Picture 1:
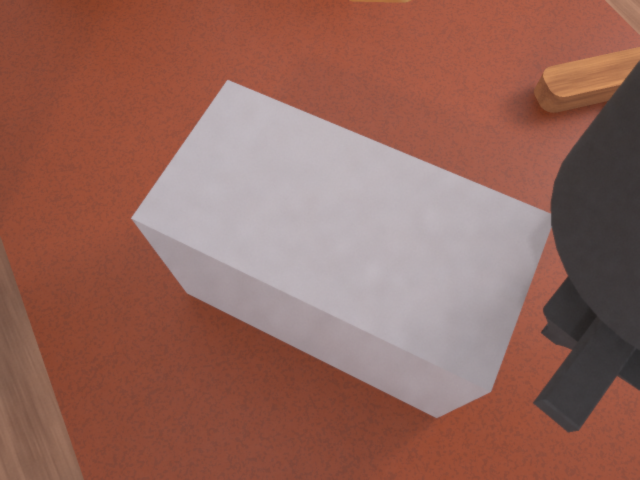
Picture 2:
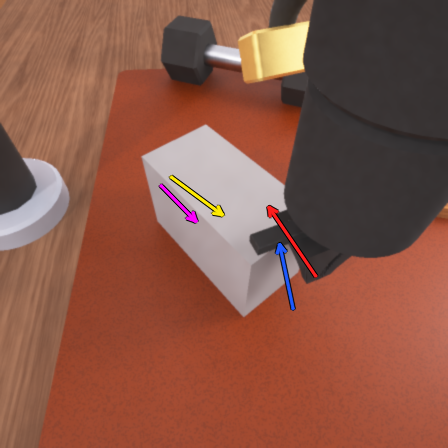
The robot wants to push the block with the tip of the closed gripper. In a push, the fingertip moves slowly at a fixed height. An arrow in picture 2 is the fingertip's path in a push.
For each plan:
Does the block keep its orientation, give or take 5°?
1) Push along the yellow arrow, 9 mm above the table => No.
